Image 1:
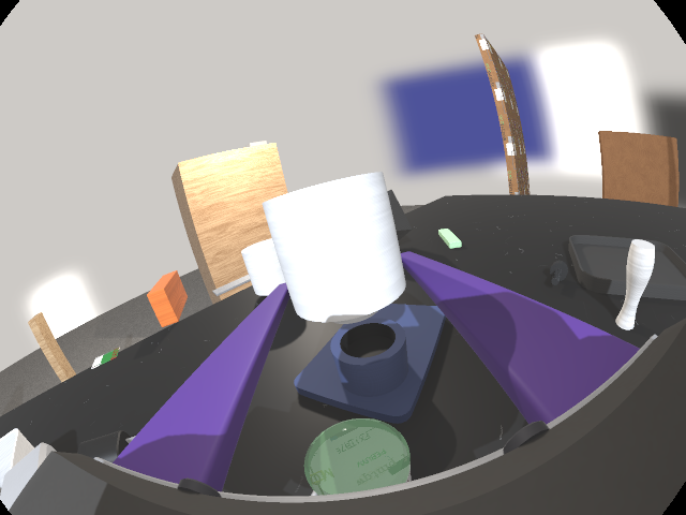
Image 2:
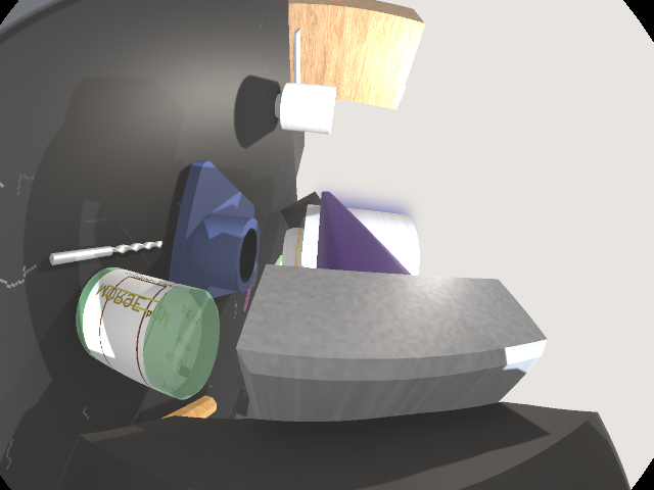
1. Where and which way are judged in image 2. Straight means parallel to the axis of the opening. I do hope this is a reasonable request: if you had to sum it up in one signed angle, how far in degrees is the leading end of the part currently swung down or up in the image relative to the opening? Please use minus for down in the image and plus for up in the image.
-3°

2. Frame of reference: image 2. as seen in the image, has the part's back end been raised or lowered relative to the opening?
it's been raised.

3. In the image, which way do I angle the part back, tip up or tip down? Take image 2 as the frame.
Tip up

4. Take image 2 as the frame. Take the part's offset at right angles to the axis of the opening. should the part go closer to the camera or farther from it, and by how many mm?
farther from the camera, 2.9 mm

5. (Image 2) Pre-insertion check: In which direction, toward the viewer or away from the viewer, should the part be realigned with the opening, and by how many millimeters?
Away from the viewer, 2.9 mm

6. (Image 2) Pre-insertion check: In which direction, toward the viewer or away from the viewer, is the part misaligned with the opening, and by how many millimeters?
Toward the viewer, 2.9 mm

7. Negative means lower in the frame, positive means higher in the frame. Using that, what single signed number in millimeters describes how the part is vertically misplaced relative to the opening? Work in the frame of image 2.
+2.9 mm

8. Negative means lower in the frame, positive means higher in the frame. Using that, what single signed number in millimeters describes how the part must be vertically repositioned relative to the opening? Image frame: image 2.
-2.9 mm

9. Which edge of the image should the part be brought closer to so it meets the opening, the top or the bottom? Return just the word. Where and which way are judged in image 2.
bottom

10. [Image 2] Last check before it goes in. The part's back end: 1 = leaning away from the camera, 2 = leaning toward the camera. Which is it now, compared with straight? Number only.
1

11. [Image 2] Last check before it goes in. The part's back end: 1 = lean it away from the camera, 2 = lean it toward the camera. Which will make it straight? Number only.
2

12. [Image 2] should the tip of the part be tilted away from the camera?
yes
